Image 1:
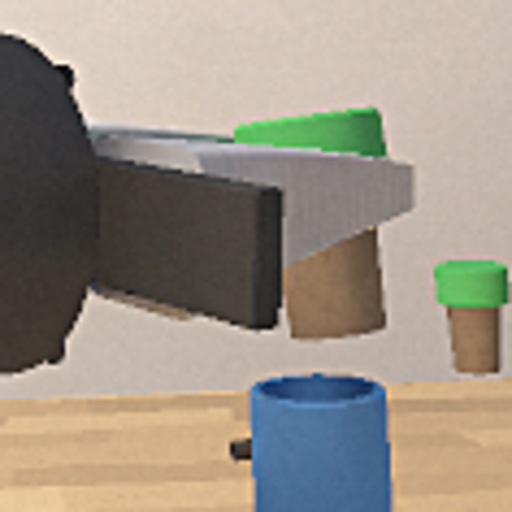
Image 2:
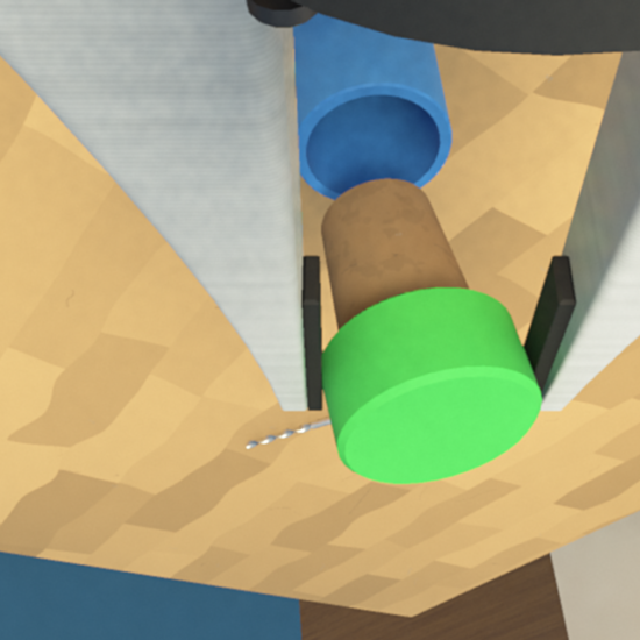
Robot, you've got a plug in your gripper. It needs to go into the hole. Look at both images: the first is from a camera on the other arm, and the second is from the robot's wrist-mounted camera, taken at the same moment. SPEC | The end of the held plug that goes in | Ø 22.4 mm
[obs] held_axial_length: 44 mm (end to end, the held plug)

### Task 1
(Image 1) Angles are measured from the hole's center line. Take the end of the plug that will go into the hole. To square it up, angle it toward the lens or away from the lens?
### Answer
Away from the lens

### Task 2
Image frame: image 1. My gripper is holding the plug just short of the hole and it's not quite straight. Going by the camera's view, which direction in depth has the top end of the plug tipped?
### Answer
Away from the camera

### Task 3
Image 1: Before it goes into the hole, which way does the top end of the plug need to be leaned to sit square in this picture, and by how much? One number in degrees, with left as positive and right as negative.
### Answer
-6°

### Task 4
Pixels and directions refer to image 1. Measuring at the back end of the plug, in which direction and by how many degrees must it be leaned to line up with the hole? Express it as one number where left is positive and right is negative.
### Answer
-6°

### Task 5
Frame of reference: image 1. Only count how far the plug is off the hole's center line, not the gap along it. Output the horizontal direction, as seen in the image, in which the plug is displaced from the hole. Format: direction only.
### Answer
right

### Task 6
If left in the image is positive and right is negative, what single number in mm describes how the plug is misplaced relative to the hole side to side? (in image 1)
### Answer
-5 mm

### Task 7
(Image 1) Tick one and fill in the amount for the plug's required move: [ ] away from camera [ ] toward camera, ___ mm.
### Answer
Toward camera, 5 mm

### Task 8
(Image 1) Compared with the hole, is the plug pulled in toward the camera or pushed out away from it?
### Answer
Pushed out
